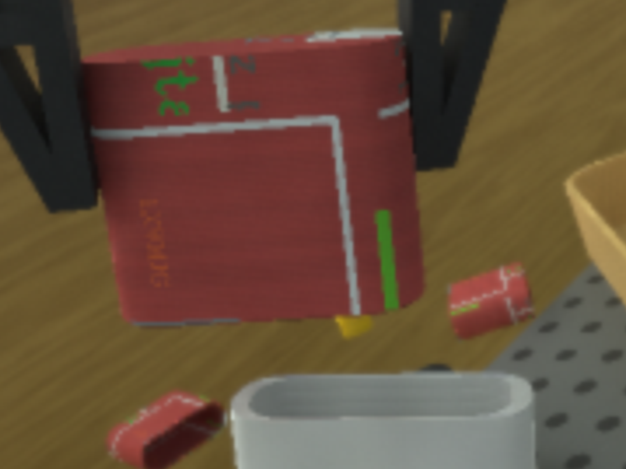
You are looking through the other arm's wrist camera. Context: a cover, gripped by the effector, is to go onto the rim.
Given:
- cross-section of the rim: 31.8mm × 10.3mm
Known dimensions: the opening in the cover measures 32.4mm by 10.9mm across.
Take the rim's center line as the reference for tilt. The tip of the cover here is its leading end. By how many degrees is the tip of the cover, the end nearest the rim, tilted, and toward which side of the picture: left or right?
2° to the right
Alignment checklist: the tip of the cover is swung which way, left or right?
right
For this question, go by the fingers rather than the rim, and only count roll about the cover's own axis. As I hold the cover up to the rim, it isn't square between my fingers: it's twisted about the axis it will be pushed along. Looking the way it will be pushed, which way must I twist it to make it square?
Counterclockwise
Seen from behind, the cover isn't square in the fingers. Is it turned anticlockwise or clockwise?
clockwise
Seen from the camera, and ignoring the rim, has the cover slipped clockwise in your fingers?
Yes
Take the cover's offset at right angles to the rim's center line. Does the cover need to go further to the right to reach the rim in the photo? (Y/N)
Y
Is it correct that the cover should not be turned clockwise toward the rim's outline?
No
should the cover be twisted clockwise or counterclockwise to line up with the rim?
clockwise
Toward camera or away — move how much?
13.0 mm toward the camera.
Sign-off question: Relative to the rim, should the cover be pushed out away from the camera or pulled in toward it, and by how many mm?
In toward the camera, 13.0 mm
